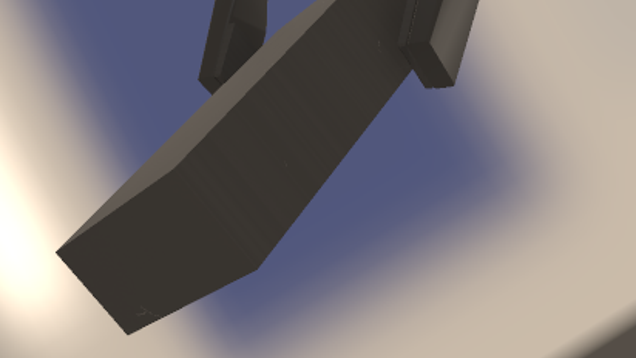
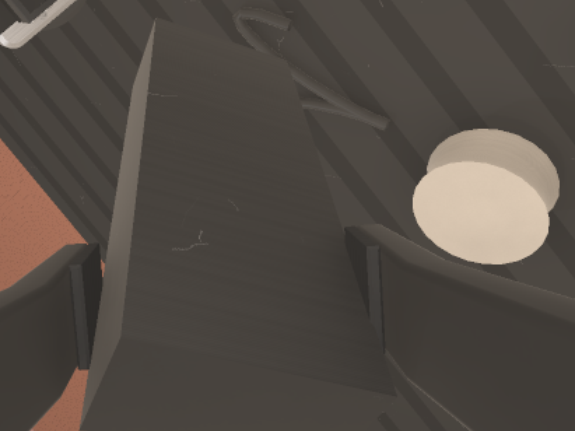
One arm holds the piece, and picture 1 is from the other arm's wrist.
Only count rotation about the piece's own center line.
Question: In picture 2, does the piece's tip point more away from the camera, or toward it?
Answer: away
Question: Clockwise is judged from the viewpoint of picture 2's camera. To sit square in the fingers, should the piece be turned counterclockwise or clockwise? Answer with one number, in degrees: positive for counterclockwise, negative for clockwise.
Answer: 24
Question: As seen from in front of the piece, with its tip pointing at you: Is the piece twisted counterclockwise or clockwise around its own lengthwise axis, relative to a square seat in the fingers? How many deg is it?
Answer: counterclockwise, 24°
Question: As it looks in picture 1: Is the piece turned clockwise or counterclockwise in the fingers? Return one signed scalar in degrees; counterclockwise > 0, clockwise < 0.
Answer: 24
